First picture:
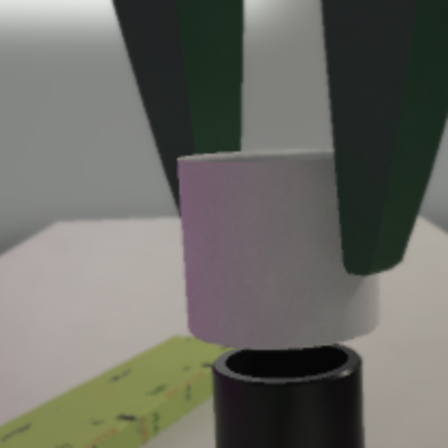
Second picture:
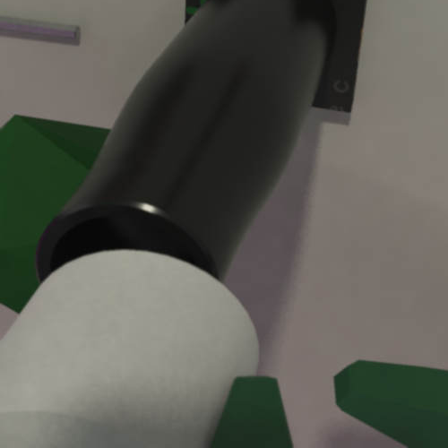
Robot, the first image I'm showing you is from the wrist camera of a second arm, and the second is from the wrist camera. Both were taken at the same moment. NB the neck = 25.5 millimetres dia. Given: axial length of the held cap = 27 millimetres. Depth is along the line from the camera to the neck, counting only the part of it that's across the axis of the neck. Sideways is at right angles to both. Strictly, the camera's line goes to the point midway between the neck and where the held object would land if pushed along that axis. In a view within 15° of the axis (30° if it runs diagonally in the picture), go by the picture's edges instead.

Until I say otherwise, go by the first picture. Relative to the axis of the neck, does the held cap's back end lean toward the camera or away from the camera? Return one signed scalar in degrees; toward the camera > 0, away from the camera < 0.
0
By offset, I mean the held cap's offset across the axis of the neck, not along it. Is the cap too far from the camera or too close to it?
Too close to the camera, by 6.4 mm.
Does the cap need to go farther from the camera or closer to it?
Farther from the camera, by 6.4 mm.
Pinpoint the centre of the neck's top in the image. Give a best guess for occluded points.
(287, 359)
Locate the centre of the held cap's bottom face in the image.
(285, 323)
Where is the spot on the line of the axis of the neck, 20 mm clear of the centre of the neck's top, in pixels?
(282, 242)
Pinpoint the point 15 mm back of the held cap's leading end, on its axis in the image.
(281, 230)
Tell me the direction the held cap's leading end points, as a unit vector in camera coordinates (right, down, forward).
[0.03, 0.98, 0.19]
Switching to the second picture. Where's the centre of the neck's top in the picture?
(126, 278)
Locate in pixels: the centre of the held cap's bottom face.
(144, 342)
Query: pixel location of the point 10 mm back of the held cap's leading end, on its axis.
(117, 399)
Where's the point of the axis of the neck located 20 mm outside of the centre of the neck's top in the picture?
(66, 383)
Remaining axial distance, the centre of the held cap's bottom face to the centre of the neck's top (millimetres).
8.0 mm
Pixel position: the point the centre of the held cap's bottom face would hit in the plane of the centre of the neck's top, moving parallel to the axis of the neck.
(163, 304)
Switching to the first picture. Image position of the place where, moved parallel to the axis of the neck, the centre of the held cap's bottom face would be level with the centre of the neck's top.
(286, 370)
